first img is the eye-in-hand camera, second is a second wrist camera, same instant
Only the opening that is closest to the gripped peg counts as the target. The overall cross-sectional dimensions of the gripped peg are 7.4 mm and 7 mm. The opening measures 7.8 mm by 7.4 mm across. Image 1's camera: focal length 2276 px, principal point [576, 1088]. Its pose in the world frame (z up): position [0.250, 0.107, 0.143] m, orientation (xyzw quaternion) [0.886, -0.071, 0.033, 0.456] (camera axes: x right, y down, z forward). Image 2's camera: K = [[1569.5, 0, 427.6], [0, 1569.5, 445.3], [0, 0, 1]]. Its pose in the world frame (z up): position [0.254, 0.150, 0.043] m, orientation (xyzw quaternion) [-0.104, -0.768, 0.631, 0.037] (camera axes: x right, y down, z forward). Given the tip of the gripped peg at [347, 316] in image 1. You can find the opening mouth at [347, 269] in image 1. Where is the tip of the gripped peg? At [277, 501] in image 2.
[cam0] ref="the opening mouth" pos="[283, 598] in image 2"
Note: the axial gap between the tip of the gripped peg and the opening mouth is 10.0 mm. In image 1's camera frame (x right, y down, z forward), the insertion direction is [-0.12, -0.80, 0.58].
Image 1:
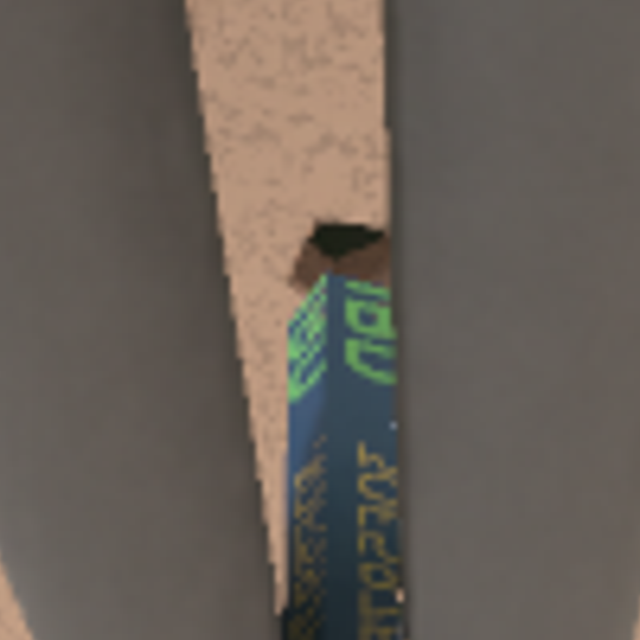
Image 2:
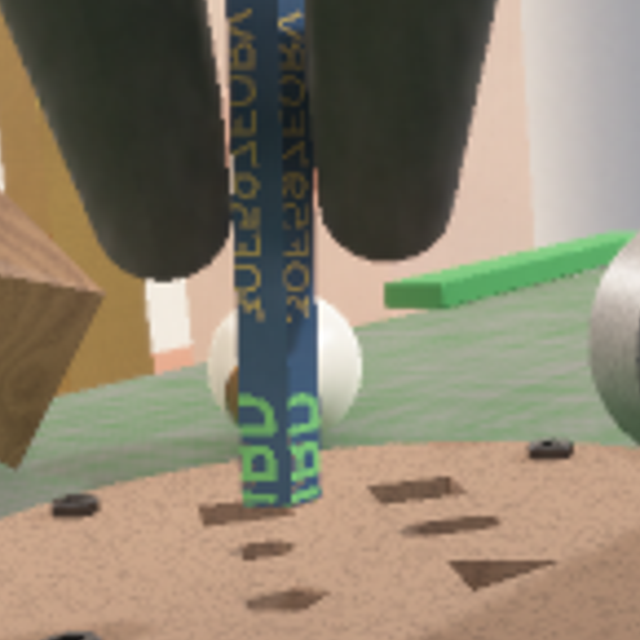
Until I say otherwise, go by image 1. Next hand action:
Tilt the gripped peg's rear end 4 degrees right, pivoting on its tip. Twist it 6 degrees counterclockwise, as seen from its rear end. Move the gripped peg 0.32 cm farther from the camera. Then guide it straight in.
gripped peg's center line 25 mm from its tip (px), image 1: [347, 577]
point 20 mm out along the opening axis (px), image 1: [367, 450]
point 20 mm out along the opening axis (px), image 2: [262, 386]
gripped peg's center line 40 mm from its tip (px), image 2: [264, 40]
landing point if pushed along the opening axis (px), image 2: [288, 608]
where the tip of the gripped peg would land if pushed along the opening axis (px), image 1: [337, 229]
